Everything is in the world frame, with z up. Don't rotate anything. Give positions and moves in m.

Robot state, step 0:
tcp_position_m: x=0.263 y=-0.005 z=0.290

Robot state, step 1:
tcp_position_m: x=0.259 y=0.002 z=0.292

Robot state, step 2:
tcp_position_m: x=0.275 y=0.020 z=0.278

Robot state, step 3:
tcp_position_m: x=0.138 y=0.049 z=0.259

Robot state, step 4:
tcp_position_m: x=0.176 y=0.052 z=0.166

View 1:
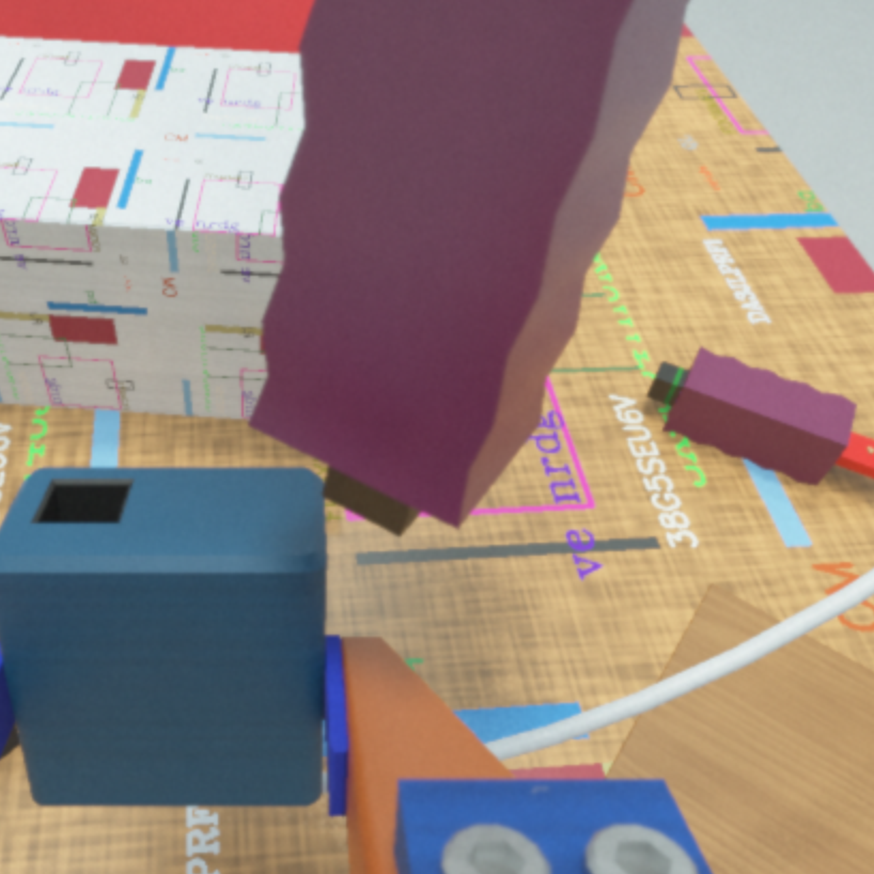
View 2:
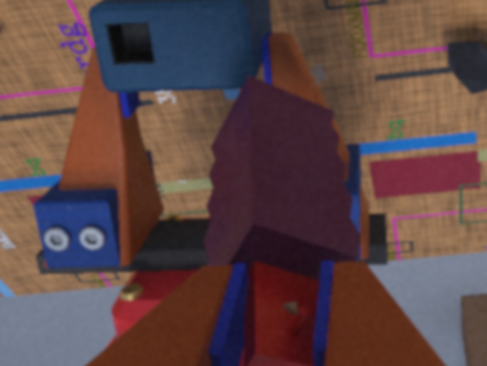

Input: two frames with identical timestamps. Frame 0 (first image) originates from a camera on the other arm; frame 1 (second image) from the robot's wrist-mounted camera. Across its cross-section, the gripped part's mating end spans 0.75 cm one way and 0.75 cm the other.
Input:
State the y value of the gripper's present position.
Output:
0.052

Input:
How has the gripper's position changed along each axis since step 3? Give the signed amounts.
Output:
x=0.038 y=0.003 z=-0.093
